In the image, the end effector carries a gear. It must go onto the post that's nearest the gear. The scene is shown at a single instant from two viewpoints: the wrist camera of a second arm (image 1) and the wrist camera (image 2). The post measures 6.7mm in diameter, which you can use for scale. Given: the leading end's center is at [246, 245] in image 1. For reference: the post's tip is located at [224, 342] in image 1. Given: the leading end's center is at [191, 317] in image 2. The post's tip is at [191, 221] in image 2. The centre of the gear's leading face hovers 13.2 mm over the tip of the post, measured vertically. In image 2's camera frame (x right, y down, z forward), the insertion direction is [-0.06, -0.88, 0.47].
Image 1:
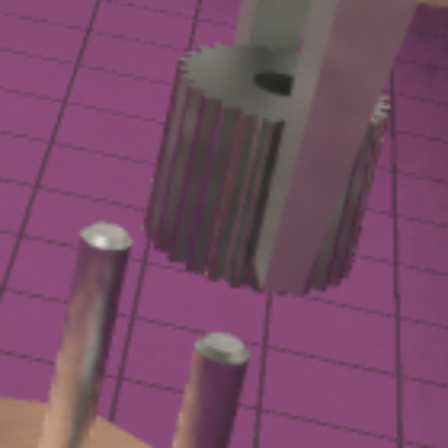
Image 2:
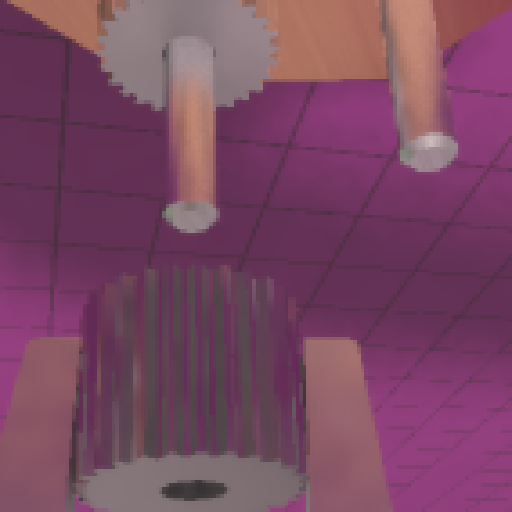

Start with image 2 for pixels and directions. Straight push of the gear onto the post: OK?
Yes. It's lined up and straight, so slide it straight on.
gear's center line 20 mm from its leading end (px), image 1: [282, 91]
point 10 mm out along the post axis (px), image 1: [240, 268]
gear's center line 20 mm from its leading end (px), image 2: [193, 483]
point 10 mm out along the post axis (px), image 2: [192, 292]
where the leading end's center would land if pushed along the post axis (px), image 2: [189, 222]
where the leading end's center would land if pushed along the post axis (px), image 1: [224, 343]
